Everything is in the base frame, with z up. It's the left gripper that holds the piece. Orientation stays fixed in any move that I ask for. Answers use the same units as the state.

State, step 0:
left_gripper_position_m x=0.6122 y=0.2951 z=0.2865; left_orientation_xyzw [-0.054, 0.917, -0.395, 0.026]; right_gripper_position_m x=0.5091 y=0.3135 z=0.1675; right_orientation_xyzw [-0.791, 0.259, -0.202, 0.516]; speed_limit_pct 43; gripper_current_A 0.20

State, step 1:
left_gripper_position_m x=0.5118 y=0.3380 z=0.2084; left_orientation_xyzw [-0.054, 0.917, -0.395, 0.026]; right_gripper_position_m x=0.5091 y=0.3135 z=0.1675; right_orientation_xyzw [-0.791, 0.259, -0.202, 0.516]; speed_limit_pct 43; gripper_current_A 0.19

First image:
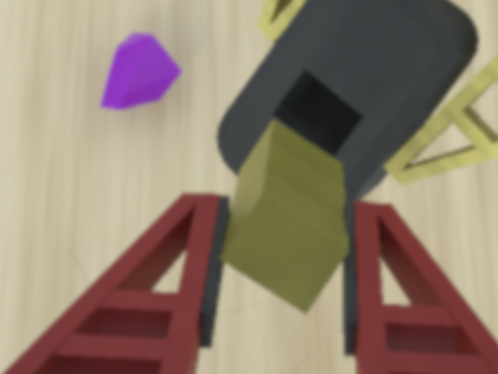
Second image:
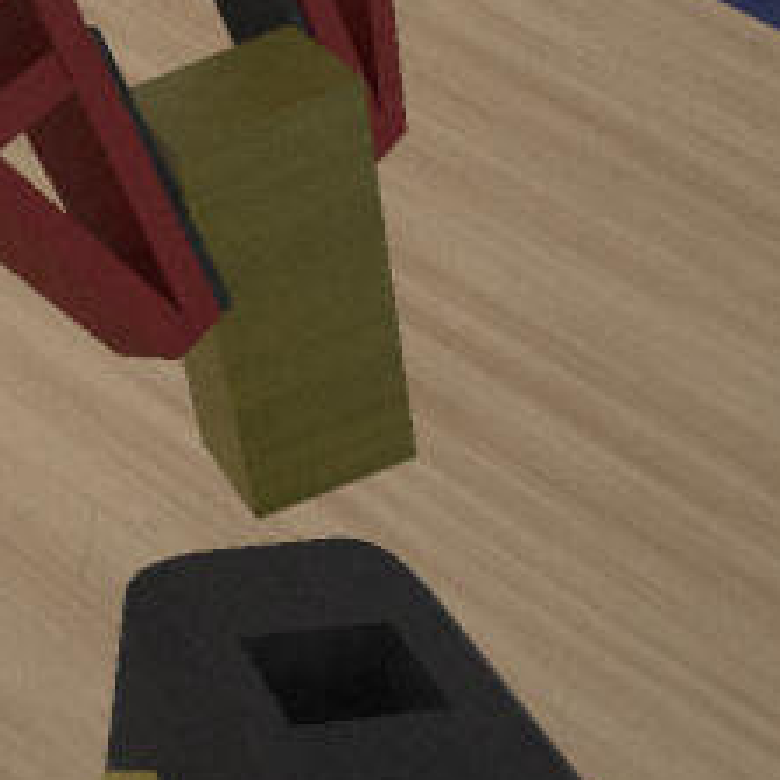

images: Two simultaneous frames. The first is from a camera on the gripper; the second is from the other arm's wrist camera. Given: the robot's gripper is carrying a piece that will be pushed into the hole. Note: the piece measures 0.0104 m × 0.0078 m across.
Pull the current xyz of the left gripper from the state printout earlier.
x=0.5118 y=0.3380 z=0.2084

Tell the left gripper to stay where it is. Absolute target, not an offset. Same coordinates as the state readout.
x=0.5118 y=0.3380 z=0.2084
